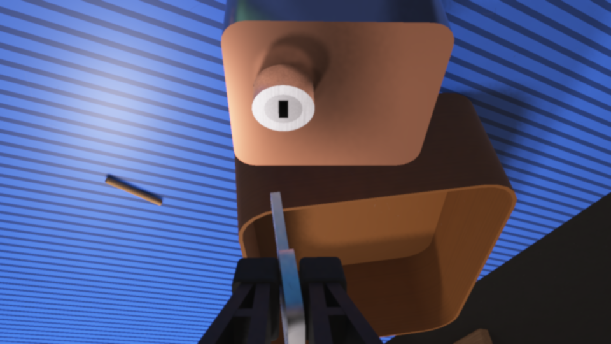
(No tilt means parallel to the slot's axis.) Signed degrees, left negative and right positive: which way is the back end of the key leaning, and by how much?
+6°
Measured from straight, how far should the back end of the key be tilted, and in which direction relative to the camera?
14°, away from the camera
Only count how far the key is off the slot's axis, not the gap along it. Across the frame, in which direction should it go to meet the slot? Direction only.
right
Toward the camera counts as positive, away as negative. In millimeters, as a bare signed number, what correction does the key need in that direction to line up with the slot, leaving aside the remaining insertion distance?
1.9
